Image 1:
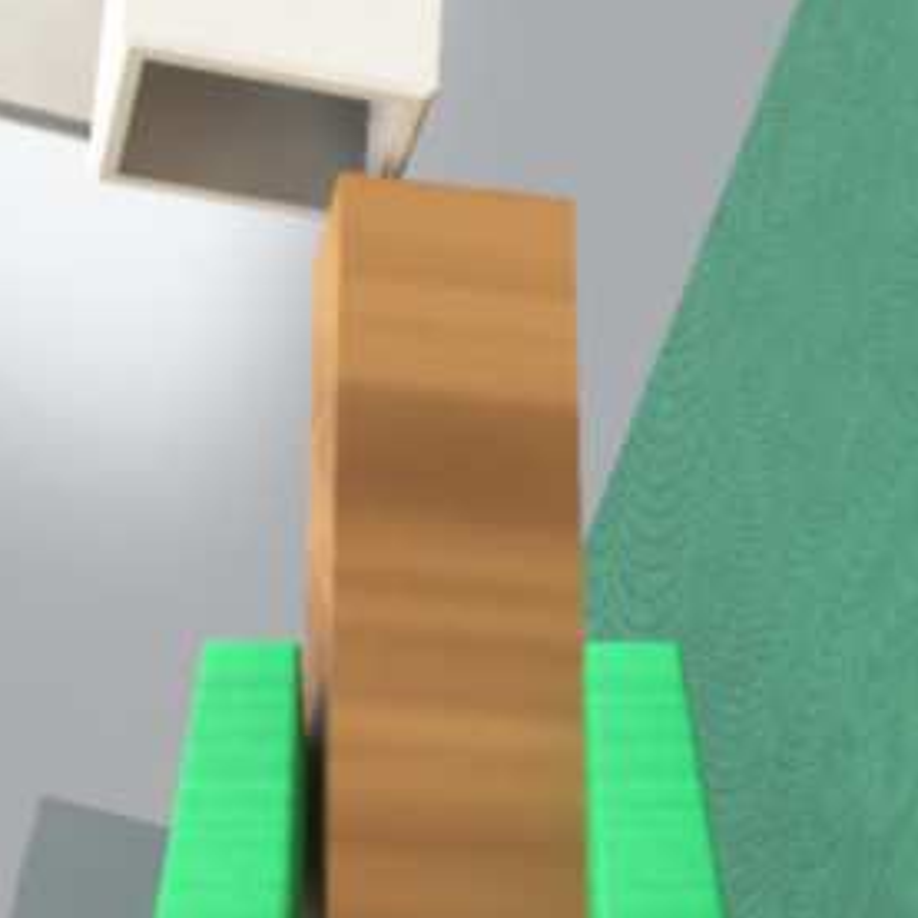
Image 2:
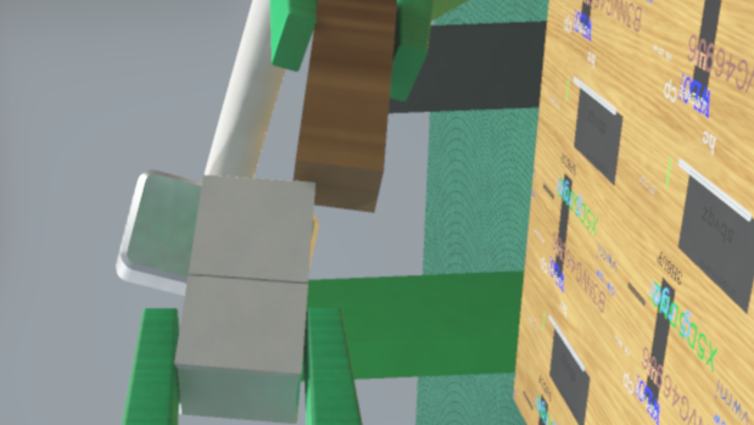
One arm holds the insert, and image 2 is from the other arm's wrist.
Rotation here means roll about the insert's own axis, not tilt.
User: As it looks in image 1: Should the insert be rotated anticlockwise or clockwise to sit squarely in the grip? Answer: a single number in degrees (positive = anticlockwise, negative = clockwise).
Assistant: 11
